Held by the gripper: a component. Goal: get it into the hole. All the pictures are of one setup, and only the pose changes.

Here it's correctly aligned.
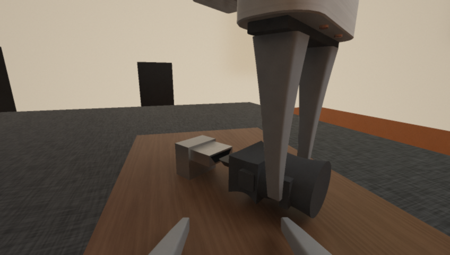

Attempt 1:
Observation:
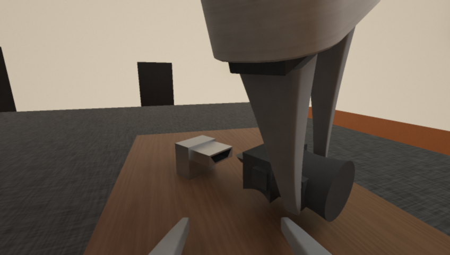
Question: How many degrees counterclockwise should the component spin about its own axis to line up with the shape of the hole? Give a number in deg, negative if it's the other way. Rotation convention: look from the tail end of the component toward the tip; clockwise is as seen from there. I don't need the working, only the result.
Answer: -2.8

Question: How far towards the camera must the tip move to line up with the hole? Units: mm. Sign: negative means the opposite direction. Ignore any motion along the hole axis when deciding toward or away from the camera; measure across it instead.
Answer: 6

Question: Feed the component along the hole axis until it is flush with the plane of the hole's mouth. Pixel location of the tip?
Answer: (227, 149)

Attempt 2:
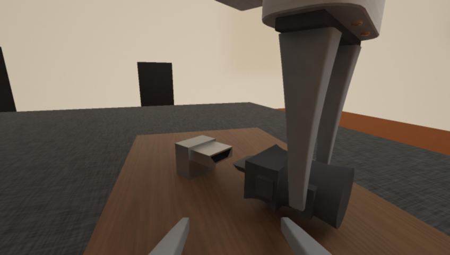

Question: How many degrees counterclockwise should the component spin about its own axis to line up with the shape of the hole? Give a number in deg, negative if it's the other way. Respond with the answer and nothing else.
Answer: 0.0

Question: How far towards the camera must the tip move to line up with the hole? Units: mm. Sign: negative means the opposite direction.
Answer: 0

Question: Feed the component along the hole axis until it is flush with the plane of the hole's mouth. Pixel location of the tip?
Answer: (221, 156)

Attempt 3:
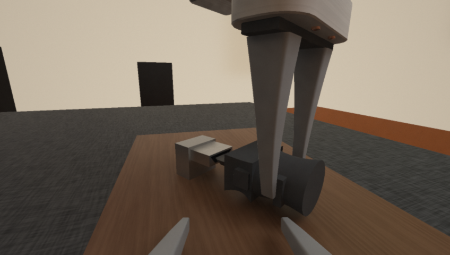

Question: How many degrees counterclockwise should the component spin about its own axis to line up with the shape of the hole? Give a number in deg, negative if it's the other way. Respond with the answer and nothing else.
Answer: 0.0

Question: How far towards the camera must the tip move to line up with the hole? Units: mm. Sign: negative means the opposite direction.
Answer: 0

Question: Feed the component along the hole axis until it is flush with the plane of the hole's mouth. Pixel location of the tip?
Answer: (221, 156)

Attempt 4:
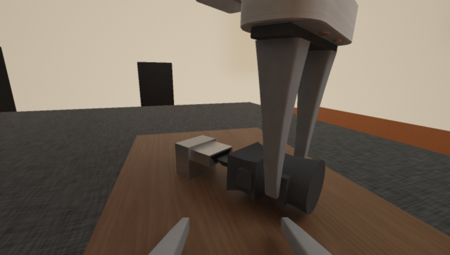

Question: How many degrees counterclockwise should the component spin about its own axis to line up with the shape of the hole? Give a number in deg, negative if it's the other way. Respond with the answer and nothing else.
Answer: 2.4

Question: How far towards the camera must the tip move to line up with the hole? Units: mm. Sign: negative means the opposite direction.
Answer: 2

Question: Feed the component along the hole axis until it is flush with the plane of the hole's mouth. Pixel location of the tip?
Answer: (222, 157)
